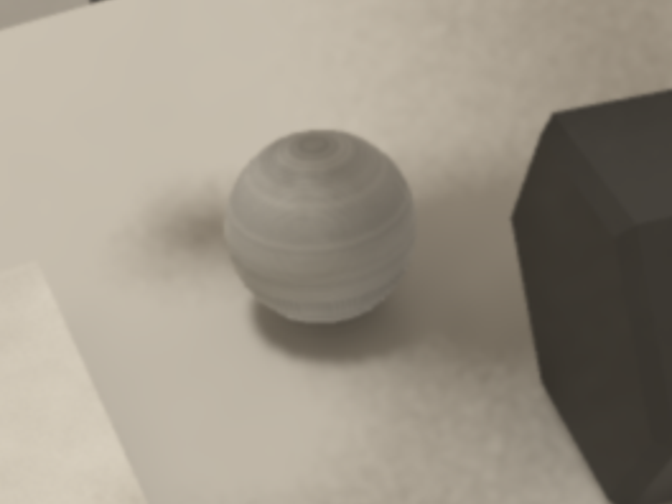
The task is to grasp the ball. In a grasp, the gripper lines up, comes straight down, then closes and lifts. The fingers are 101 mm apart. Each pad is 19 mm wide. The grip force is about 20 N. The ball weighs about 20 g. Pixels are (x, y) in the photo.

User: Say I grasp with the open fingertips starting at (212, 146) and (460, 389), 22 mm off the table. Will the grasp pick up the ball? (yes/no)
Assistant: yes
